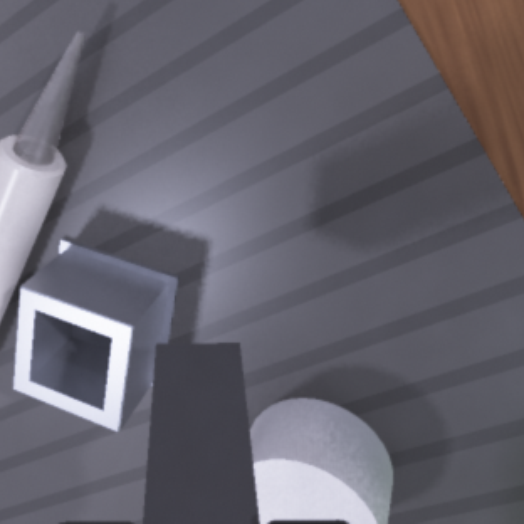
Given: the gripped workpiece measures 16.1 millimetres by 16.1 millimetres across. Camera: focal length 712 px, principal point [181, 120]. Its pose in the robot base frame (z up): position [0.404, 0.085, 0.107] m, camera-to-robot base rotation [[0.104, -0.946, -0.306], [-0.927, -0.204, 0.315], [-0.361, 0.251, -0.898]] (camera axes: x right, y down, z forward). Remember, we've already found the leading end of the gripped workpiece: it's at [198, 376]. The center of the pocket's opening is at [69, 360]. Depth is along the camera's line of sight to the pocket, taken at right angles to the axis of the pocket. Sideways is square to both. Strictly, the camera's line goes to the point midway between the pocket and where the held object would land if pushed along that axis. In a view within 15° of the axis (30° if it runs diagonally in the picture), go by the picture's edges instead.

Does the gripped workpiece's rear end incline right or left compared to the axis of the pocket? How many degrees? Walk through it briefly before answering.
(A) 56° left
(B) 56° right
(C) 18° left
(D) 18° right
Tip at [198, 376]
30 mm back along its center line: [200, 501]
If it were straight, that would be at [134, 485]
The difference has a component of 62.8 px right
At about 6.61 px/mm, that's 62.8 / 6.61 = 9.5 mm
Its rear end leans asin(9.5 / 30) = 18° that way, so its tip points left
So: D

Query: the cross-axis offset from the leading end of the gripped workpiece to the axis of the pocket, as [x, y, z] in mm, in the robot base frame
[-20.2, 36.7, 0.0]

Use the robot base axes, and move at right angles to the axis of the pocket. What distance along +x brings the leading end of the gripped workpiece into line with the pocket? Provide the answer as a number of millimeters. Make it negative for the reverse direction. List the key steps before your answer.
Move right ≈ -24.1 mm, along [-0.44, -0.90, 0.00]
Move farther from the camera ≈ 34.3 mm, along [-0.90, 0.44, 0.00]
x: -24.1 × -0.44 + 34.3 × -0.9 = -20.3 mm
So: -20.3

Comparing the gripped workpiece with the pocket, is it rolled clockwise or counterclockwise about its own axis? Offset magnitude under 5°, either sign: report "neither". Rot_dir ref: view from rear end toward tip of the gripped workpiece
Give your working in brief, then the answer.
Across its tip, its midline runs from [160, 377] to [236, 376]
Matched to the pocket, that would run from [160, 372] to [236, 381]
So it's rolled about 9° counterclockwise
So: Counterclockwise

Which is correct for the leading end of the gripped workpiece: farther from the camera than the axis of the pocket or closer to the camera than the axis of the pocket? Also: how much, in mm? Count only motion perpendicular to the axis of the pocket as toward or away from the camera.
Closer, 34.3 mm

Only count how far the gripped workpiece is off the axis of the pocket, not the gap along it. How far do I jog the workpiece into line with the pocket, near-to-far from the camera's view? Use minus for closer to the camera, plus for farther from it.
+34.3 mm

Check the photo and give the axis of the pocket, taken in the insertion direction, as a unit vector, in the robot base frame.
[0.00, 0.00, -1.00]

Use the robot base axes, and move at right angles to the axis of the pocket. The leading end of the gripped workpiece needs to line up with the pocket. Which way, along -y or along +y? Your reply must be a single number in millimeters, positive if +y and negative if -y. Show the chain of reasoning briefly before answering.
Move right ≈ -24.1 mm, along [-0.44, -0.90, 0.00]
Move farther from the camera ≈ 34.3 mm, along [-0.90, 0.44, 0.00]
y: -24.1 × -0.9 + 34.3 × 0.44 = 36.8 mm
So: 36.8
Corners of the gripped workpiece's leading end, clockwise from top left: [158, 344], [236, 343], [236, 408], [161, 409]
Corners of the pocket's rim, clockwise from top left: [34, 309], [112, 337], [103, 411], [28, 380]
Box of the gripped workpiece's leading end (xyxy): [158, 343, 236, 409]
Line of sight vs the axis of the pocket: 45°
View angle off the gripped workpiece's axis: 38°
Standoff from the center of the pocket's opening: 16.1 mm
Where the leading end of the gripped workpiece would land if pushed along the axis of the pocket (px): [223, 333]
